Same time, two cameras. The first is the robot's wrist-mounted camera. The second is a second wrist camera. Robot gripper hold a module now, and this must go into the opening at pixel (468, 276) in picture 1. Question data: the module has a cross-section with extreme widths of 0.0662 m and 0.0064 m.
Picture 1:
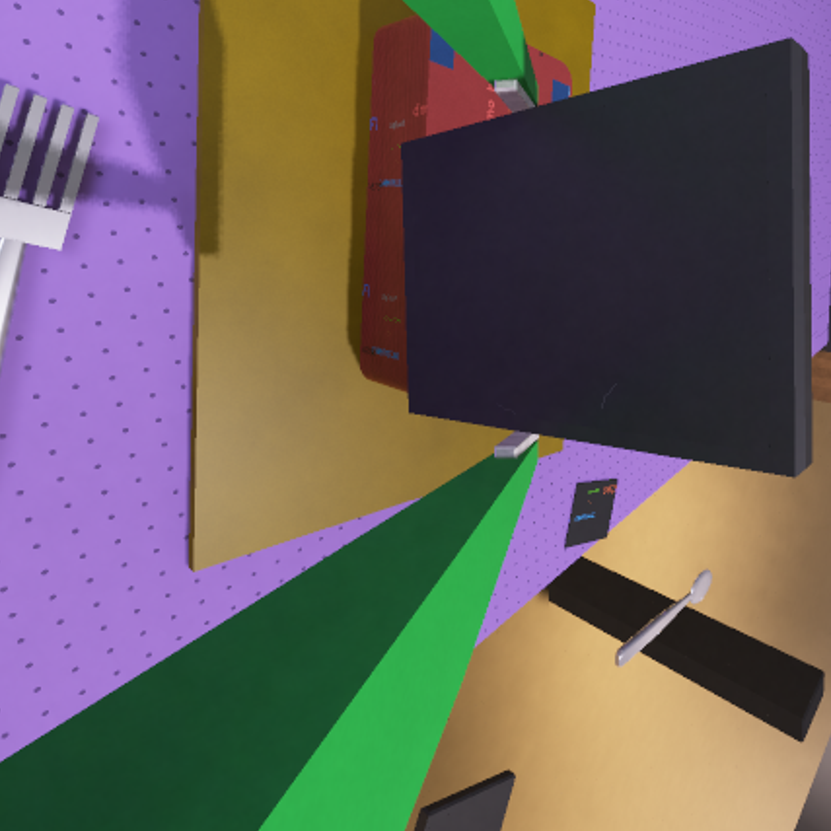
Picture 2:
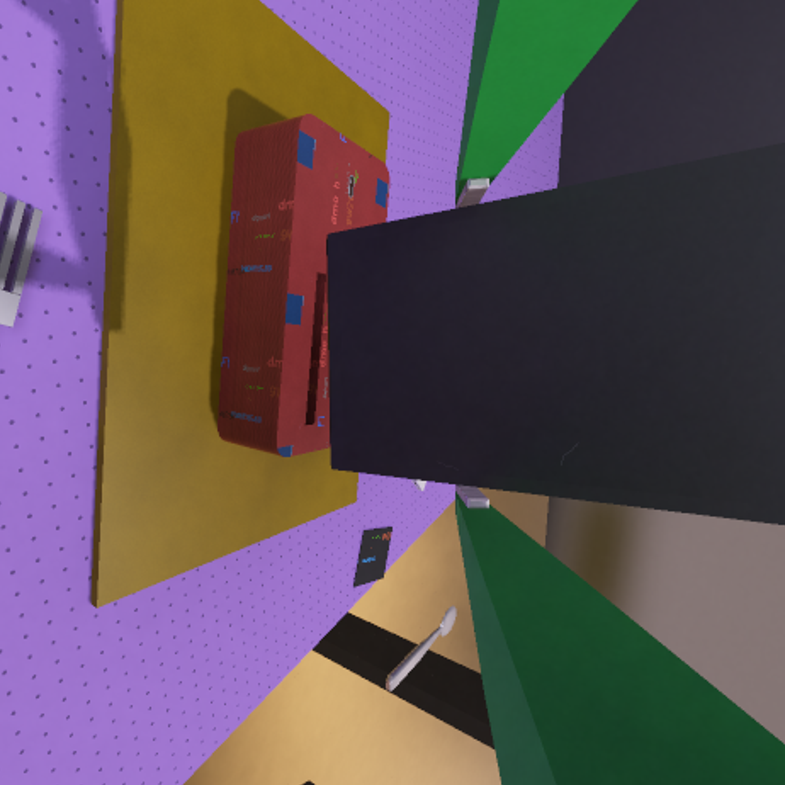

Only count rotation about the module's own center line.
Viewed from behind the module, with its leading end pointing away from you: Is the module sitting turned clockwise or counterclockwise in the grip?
counterclockwise
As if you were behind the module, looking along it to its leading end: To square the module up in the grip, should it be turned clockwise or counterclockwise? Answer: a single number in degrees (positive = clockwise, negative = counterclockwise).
2
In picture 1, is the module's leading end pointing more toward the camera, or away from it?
away
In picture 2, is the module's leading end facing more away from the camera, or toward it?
away
